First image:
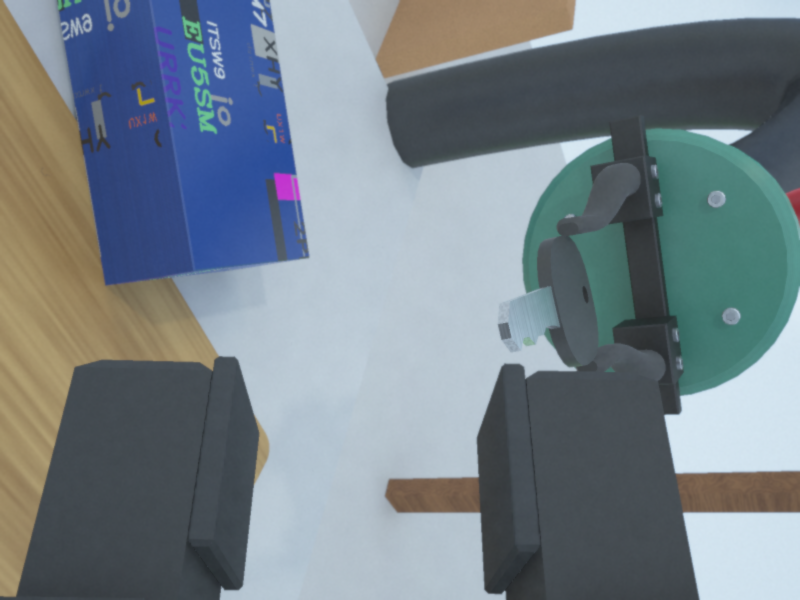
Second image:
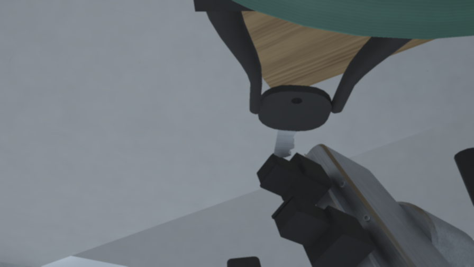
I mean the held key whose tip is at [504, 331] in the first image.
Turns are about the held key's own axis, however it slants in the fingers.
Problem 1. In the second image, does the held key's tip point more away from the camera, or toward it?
Away
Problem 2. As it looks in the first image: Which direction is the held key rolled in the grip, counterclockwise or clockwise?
Counterclockwise
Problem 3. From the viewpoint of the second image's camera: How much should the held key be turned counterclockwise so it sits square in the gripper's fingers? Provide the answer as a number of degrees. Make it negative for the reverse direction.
5.1
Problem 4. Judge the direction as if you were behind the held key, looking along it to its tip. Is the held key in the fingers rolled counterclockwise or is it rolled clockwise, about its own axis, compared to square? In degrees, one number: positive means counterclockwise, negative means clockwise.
-5.1
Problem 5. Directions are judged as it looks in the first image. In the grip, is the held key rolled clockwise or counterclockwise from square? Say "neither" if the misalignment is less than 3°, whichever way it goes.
Counterclockwise
